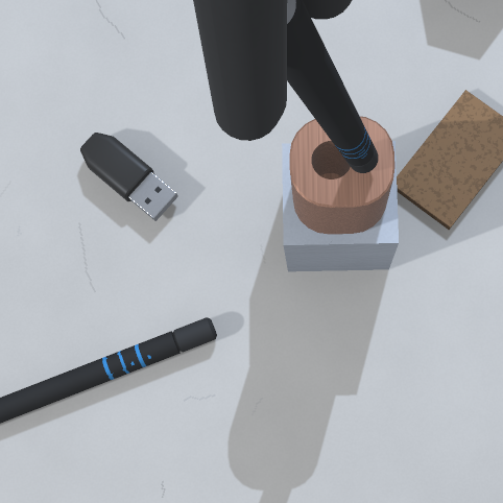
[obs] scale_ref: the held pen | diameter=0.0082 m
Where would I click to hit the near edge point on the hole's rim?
(329, 179)
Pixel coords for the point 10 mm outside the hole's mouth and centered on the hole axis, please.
(332, 147)
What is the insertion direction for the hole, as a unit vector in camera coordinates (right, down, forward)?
[0.03, 0.17, 0.99]
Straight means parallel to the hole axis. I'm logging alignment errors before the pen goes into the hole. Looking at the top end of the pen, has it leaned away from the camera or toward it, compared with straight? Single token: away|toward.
toward
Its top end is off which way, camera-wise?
Toward the camera.
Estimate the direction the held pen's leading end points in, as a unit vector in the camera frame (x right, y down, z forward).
[0.17, 0.00, 0.99]
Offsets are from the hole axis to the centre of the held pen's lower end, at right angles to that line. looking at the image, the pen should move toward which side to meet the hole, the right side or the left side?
the left side
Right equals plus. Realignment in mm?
-8.6 mm
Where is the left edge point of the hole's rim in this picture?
(311, 158)
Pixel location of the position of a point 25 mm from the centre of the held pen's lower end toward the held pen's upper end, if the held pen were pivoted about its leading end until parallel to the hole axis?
(368, 125)
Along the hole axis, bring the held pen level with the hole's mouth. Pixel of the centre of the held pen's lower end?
(363, 161)
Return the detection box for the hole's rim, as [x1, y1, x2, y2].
[311, 140, 351, 179]
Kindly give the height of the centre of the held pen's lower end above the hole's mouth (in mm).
2.6
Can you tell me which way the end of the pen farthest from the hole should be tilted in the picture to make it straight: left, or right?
Right
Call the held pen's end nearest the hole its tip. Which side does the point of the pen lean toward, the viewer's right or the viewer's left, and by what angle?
The viewer's right, 7°
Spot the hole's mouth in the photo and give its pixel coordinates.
(331, 160)
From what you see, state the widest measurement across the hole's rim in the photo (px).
40
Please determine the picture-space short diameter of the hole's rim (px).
38
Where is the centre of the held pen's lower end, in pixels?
(363, 158)
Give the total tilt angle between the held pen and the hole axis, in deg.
13
